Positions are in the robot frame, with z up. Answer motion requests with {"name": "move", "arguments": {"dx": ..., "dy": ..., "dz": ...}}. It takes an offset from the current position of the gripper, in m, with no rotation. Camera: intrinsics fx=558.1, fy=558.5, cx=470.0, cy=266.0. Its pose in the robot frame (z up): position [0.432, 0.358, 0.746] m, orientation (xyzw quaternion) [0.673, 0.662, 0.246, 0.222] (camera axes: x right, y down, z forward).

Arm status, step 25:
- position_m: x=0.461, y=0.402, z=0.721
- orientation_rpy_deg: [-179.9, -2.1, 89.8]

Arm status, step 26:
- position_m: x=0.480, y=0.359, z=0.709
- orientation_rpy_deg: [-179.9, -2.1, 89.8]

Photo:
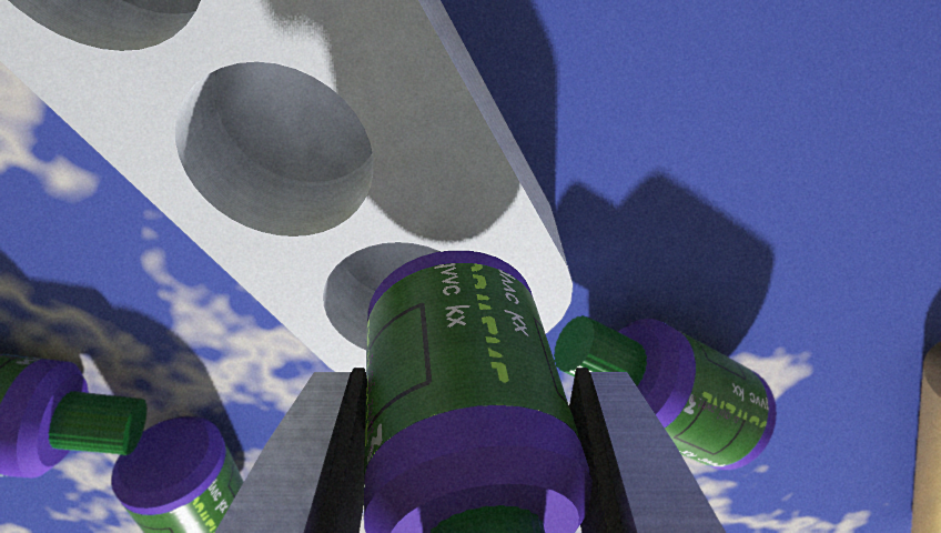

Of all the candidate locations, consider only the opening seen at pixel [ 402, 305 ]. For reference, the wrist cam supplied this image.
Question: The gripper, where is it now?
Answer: x=0.480, y=0.359, z=0.709

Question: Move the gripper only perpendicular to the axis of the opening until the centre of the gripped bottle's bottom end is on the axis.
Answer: {"name": "move", "arguments": {"dx": 0.007, "dy": -0.007, "dz": 0.000}}

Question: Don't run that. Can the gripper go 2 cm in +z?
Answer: {"name": "move", "arguments": {"dx": 0.000, "dy": 0.000, "dz": 0.020}}
